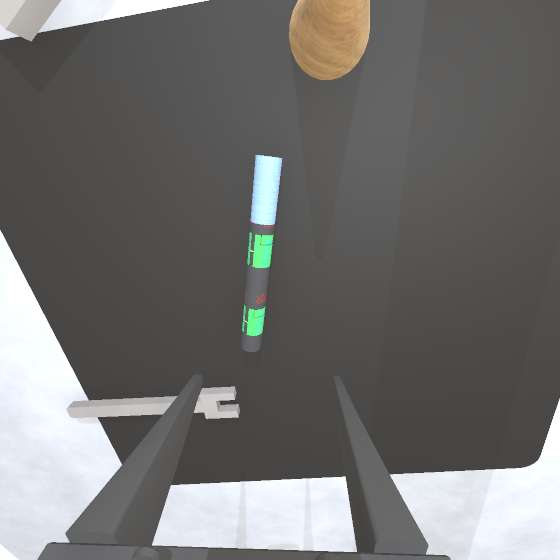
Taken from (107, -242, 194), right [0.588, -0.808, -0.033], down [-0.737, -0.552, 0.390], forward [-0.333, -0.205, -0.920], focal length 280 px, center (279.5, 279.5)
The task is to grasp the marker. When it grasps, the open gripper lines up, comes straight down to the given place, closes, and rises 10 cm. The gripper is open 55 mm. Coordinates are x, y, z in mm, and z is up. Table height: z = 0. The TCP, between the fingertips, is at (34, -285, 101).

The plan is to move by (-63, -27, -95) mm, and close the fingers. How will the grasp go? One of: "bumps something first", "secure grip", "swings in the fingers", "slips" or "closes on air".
closes on air

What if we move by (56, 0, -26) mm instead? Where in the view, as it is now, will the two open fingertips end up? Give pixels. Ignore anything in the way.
(280, 259) and (405, 258)

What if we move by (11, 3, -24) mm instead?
(222, 326) and (335, 327)
